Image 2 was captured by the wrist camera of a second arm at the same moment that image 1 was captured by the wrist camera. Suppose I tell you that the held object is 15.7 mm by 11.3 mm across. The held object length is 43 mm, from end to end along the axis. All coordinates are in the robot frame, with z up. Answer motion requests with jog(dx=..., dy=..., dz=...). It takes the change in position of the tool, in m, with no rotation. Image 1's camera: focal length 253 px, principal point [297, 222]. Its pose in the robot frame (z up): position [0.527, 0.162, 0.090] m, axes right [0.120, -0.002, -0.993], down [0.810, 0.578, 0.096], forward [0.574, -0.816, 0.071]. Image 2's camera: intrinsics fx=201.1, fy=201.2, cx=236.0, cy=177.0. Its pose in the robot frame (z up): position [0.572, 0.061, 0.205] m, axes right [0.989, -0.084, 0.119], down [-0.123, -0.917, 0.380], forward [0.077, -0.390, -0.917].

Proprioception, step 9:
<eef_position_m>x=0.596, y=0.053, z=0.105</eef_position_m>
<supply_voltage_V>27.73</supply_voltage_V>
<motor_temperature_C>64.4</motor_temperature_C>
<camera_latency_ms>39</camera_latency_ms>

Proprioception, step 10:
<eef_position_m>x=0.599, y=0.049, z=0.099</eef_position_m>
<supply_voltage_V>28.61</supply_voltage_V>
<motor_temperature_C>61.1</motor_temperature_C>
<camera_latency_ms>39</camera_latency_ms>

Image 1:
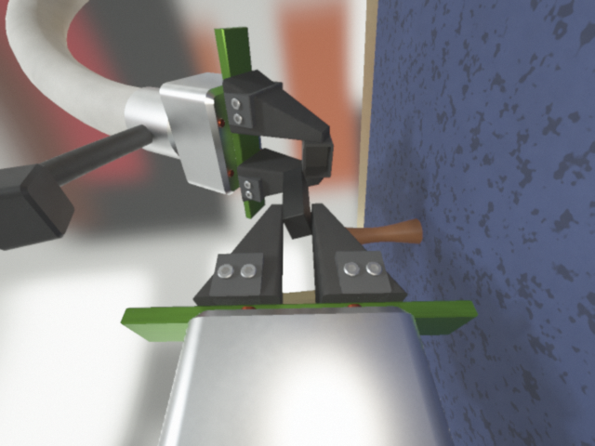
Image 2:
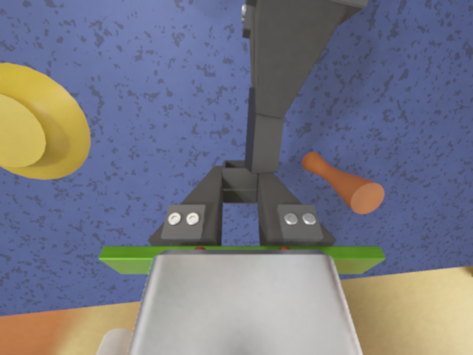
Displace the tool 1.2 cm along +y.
jog(dx=0.000, dy=0.012, dz=0.000)
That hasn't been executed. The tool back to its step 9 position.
jog(dx=-0.003, dy=0.004, dz=0.006)
